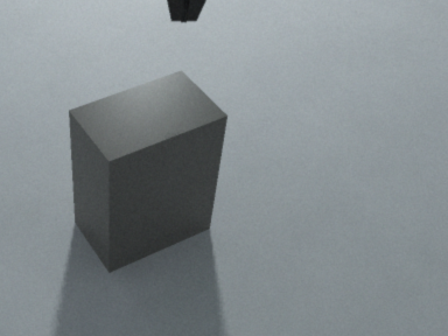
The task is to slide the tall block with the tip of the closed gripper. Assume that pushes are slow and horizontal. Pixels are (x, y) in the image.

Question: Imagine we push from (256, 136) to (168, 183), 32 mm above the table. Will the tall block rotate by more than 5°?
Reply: Yes
